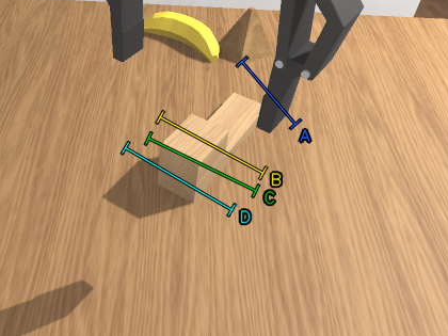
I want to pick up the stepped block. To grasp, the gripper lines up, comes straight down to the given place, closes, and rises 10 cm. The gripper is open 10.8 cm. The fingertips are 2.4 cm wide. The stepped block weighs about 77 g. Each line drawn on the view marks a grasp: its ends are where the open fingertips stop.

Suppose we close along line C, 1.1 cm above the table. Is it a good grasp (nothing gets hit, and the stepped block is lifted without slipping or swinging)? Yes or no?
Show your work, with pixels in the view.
Open fingertips: [148, 138] and [255, 190]
Way in: clear.
The fingers overlap it by 3.5 cm from their tips.
Width at the pads: 3.6 cm
Once gripped, the pads press on it head-on.
Weight: about 77 g
Center of mass: [205, 146], 1.5 cm horizontally from the middle of where it's gripped
The pads can hold that.
Answer: Yes
